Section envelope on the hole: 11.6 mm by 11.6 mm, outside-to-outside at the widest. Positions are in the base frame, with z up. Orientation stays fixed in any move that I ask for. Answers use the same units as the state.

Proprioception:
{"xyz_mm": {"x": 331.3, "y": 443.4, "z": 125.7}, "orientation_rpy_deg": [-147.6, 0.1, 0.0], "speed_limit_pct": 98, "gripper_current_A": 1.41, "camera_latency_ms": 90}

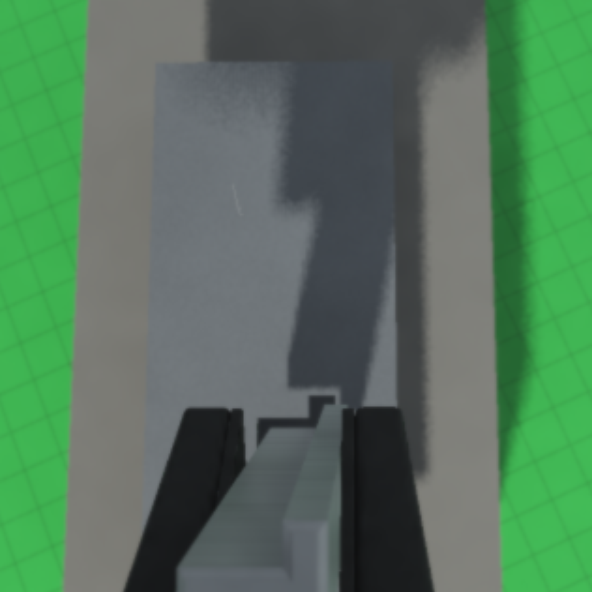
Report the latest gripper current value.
1.41 A

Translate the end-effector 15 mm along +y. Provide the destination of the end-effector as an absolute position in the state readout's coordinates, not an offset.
{"x": 331.3, "y": 458.4, "z": 125.7}
